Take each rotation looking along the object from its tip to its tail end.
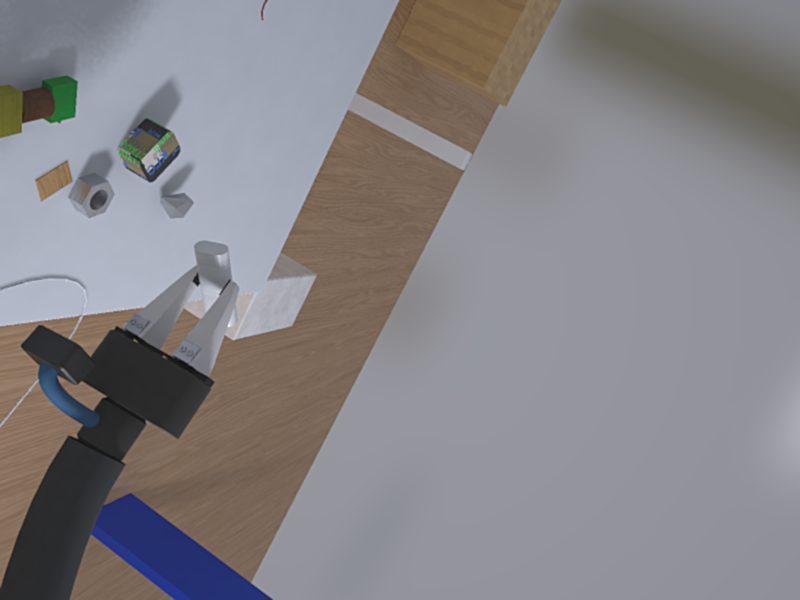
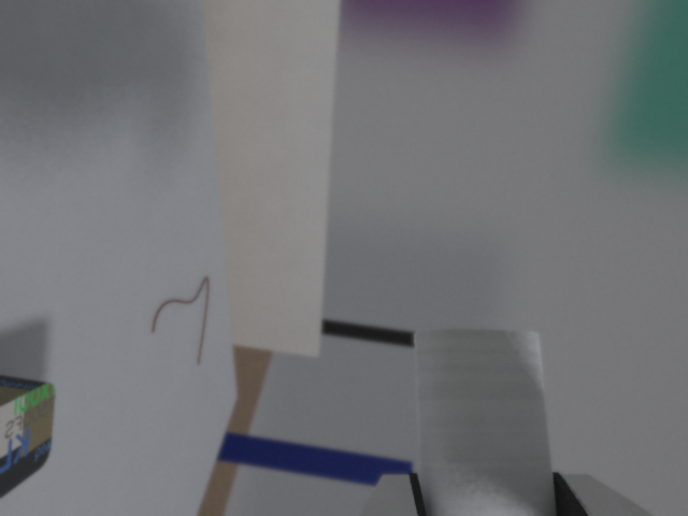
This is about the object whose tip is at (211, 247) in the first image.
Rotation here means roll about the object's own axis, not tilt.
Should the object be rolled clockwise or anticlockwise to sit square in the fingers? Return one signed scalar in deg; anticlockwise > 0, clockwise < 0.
-18
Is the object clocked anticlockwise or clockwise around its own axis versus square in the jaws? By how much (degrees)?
18° anticlockwise
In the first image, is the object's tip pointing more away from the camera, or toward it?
Toward
